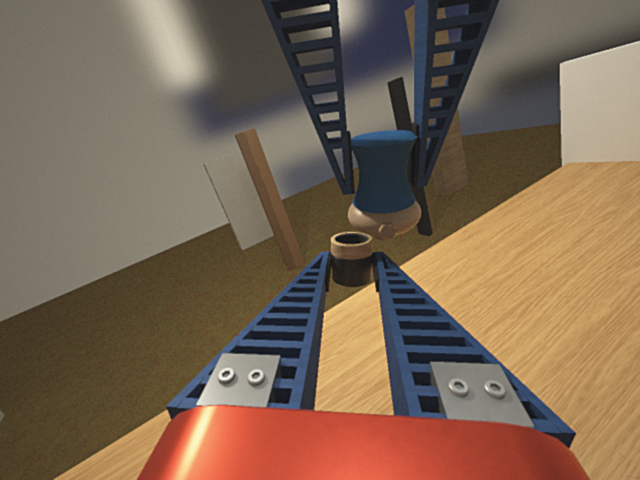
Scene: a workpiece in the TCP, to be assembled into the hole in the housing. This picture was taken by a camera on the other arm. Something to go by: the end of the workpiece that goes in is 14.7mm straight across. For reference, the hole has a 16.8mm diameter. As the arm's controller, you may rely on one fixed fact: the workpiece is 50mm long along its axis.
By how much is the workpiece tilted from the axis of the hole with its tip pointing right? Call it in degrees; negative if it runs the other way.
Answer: 2.9
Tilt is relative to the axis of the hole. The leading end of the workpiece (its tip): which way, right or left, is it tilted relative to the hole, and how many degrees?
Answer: Right, 2.9°
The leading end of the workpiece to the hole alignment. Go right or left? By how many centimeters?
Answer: 1.7 cm left
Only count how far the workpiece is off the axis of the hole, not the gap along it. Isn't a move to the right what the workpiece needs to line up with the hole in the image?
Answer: No
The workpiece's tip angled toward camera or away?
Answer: away
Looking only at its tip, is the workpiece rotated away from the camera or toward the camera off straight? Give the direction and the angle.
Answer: Away from the camera, 10.8°
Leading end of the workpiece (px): (383, 235)
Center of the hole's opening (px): (351, 238)
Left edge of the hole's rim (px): (335, 238)
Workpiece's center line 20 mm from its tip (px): (383, 200)
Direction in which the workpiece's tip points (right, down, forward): [0.13, 0.86, 0.49]
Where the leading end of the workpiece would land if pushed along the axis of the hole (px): (383, 237)
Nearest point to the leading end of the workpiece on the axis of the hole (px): (351, 236)
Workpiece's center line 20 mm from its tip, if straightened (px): (384, 197)
